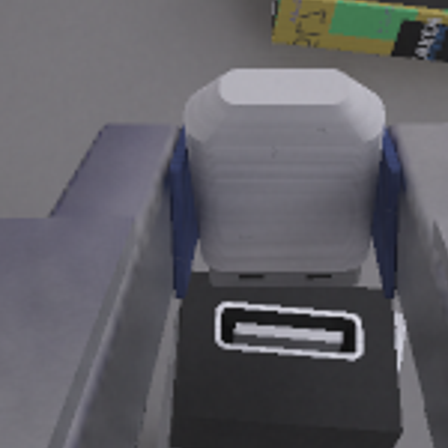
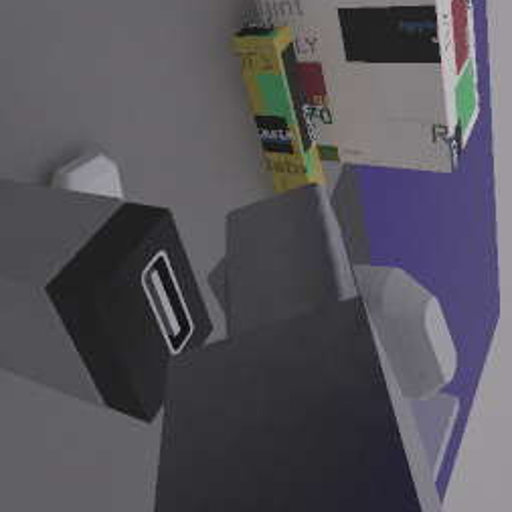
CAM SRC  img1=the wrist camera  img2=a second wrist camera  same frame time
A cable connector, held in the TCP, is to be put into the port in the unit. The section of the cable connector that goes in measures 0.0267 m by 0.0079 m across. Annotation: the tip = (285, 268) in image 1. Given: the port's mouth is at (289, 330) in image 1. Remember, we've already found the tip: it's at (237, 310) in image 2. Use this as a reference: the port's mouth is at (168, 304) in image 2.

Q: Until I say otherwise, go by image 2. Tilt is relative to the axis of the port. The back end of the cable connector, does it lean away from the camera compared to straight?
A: No
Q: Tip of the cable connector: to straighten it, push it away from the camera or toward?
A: Toward
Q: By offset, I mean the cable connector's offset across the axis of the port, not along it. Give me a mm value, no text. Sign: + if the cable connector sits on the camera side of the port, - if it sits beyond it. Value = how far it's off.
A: 3.7
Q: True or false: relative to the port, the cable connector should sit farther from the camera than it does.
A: True
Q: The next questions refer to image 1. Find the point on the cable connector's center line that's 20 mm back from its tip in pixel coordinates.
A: (284, 202)
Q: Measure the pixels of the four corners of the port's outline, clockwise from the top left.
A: (221, 306), (356, 318), (357, 355), (220, 343)
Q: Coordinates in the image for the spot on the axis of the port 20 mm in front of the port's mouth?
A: (308, 274)
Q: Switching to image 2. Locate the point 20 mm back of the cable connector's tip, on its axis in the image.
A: (311, 321)
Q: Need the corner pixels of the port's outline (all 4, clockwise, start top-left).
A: (161, 252), (191, 329), (175, 353), (142, 276)
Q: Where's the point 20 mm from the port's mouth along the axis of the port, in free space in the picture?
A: (236, 322)
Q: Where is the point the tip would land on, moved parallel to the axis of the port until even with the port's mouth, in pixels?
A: (162, 291)
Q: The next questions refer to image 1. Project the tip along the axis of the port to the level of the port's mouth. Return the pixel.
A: (266, 329)
